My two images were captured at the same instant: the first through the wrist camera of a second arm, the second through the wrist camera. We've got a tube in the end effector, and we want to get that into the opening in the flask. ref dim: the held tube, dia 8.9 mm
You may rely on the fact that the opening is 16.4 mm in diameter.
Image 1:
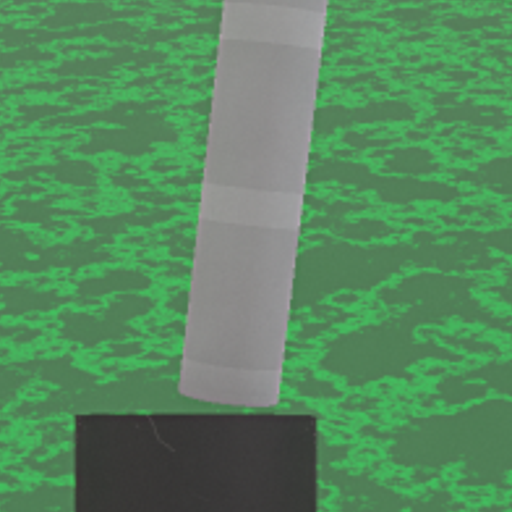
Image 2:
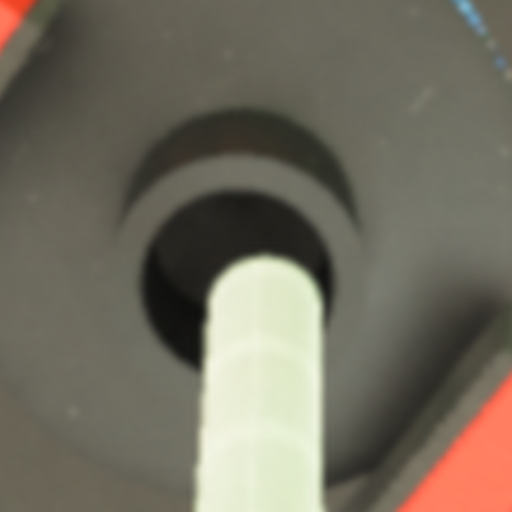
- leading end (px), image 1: (228, 396)
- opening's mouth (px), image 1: (195, 416)
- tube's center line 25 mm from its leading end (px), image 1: (262, 114)
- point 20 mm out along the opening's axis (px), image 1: (196, 192)
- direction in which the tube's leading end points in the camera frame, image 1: [-0.11, 0.98, 0.14]
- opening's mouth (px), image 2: (237, 284)
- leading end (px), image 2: (265, 308)
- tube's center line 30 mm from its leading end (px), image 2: (260, 466)
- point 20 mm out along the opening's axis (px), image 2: (235, 332)
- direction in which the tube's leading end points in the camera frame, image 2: [0.03, -0.47, 0.88]
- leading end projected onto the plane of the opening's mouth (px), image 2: (265, 304)
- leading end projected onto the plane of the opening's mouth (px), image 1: (228, 416)

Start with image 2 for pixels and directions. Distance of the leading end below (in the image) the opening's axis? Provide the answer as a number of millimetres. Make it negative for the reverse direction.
1.7

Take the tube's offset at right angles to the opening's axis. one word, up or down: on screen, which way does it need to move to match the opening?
up

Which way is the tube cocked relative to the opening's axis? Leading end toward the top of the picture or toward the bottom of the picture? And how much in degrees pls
up, 12.3 degrees

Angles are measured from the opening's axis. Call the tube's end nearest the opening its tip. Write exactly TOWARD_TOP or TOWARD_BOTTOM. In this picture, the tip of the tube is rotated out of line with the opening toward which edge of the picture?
TOWARD_TOP

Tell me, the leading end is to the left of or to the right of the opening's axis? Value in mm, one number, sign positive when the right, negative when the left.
2.3

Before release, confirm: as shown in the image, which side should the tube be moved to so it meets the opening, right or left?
Left

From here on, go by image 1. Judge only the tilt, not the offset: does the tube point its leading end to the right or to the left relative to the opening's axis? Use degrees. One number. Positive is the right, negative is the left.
-6.6
